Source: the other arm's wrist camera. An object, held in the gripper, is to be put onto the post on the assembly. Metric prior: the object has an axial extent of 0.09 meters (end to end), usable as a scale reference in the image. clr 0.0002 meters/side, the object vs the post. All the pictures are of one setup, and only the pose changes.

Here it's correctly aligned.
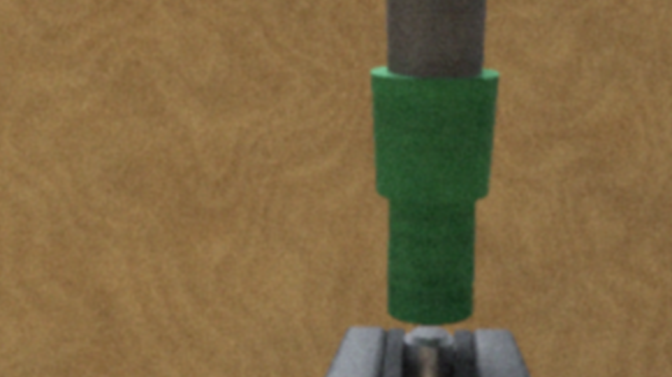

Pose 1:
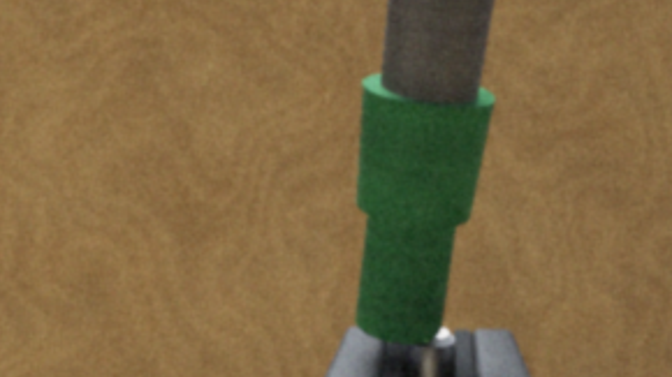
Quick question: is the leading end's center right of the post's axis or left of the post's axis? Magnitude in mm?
3.8 mm left
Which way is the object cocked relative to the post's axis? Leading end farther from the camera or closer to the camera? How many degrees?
6° farther
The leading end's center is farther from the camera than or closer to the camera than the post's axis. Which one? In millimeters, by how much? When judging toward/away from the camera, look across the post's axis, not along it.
1.9 mm closer
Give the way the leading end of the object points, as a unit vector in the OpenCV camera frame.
[-0.13, 0.93, 0.34]
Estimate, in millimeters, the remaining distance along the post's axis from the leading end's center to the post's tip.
1.4 mm

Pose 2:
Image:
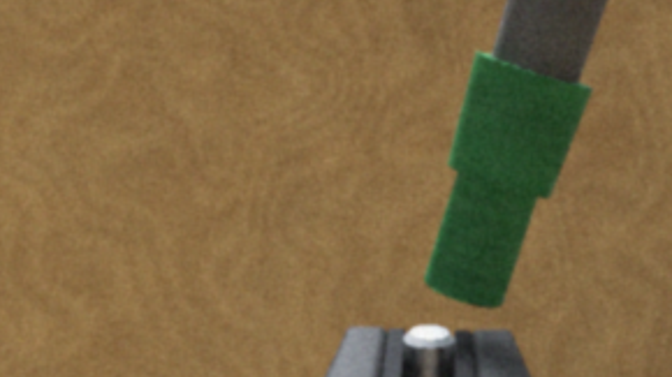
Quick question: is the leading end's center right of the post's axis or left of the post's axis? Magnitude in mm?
4.0 mm right
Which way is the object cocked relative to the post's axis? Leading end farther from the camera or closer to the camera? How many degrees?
3° closer
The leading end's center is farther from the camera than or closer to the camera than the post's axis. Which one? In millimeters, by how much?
6.1 mm farther
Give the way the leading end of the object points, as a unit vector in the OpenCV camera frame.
[-0.29, 0.94, 0.20]
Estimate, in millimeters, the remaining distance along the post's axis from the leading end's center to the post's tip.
3.2 mm

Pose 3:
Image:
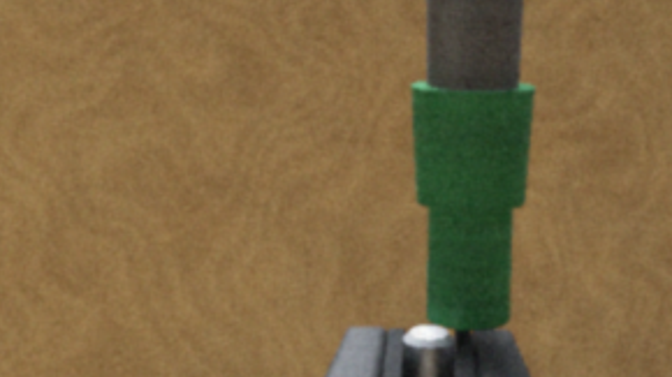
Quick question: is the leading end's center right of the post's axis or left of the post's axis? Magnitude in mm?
4.7 mm right
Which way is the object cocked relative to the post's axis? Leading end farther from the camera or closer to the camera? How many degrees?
2° closer
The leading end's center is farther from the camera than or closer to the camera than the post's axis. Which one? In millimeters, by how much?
4.5 mm farther
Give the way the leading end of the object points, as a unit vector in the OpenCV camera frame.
[-0.01, 0.98, 0.22]
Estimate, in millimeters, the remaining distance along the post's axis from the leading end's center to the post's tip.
0.3 mm

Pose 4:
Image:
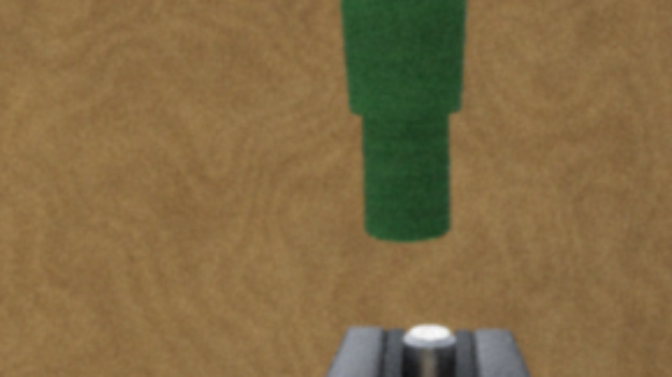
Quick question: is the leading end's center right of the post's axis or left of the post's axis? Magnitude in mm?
2.9 mm left
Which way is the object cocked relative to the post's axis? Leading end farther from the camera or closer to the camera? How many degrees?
2° farther
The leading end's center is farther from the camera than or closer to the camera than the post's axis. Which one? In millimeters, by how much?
2.9 mm farther
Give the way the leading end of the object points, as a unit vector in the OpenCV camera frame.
[0.01, 0.96, 0.28]
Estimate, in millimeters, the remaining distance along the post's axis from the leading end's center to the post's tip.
11.9 mm

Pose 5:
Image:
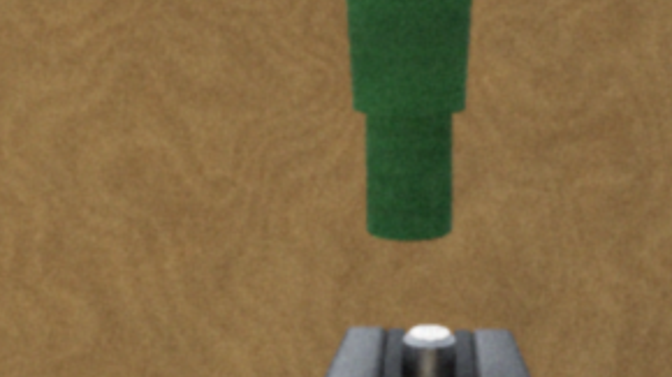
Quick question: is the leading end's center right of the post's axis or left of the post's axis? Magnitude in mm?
2.7 mm left
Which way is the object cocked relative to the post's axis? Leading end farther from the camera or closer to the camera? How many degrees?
1° closer
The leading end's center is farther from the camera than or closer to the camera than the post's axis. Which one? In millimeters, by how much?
2.9 mm farther
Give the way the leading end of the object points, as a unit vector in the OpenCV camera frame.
[0.00, 0.97, 0.23]
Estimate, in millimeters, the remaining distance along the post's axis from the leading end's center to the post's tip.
11.8 mm

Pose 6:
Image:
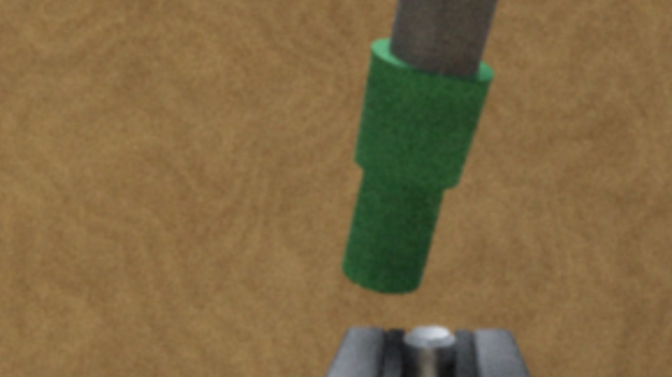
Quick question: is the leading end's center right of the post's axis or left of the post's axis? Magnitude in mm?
6.2 mm left
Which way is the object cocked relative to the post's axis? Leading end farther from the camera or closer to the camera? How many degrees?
9° farther
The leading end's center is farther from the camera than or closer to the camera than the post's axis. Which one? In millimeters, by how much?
8.9 mm farther
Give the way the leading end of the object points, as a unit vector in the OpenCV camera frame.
[-0.23, 0.89, 0.38]
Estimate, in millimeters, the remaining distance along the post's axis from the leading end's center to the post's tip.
4.5 mm

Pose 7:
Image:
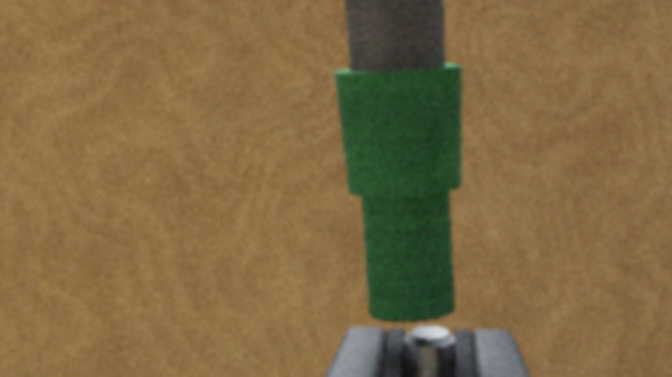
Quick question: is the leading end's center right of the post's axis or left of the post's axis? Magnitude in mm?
2.1 mm left
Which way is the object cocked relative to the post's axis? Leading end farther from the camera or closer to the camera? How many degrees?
4° closer
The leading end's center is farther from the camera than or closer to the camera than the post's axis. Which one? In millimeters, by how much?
1.0 mm closer
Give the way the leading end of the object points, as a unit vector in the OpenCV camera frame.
[0.05, 0.98, 0.18]
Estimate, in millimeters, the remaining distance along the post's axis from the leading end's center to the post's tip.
2.8 mm
